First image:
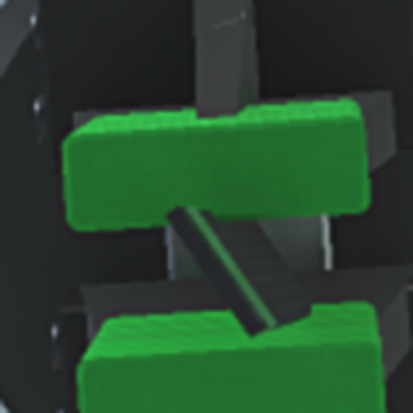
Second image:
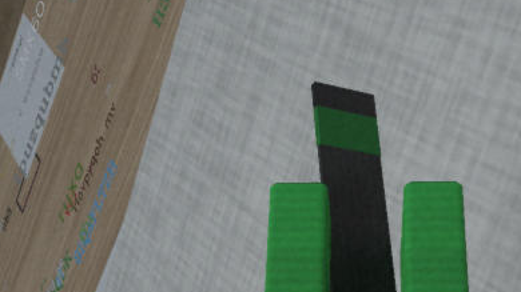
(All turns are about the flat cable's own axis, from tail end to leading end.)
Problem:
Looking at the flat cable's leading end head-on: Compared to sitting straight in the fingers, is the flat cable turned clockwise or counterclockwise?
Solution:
counterclockwise
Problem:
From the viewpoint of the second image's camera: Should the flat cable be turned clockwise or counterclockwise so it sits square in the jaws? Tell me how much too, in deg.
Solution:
counterclockwise, 32°
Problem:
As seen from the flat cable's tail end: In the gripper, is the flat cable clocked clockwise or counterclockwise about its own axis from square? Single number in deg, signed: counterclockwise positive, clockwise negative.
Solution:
-32
